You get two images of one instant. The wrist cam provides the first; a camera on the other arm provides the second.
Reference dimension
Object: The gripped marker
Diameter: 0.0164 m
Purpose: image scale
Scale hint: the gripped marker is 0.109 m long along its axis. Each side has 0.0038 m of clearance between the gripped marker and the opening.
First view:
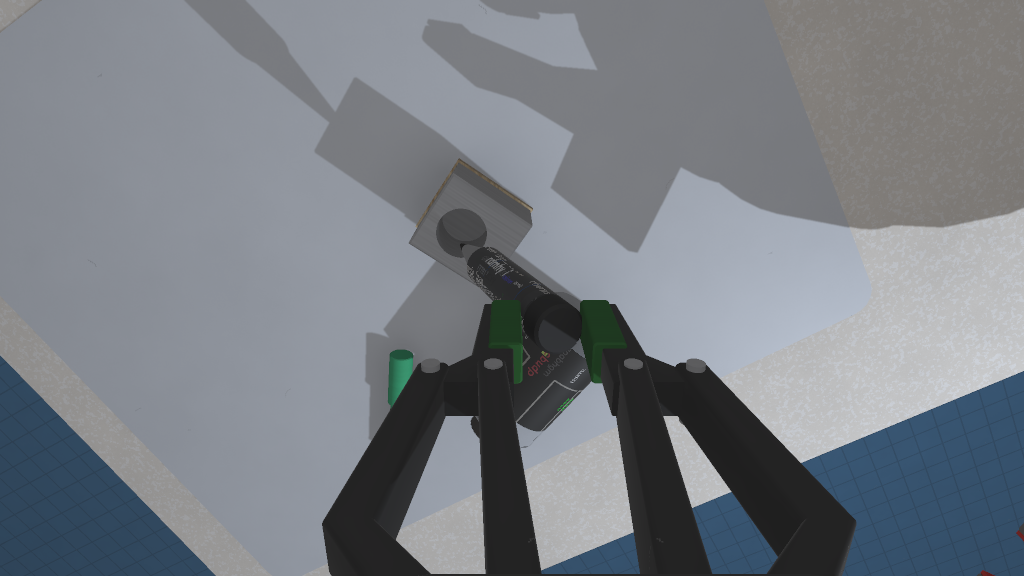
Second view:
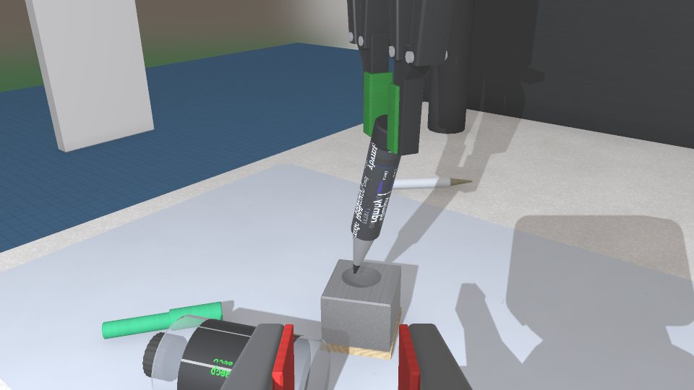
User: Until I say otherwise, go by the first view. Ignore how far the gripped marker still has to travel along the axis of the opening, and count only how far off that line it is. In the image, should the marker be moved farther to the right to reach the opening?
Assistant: No
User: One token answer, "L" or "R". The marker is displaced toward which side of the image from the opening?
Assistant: R
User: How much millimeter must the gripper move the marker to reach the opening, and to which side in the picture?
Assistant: 1 mm to the left
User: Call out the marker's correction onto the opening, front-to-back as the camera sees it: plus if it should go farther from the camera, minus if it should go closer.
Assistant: -4 mm
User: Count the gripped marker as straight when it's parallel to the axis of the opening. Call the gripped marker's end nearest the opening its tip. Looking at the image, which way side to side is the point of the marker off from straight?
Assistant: Left
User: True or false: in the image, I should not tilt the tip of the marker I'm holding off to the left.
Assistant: True
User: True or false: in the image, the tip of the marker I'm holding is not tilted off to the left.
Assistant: False
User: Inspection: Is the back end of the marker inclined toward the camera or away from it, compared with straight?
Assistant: The back end is inclined 8° toward the camera.
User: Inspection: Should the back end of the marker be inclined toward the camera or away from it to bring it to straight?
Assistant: The back end should be inclined 8° away from the camera.
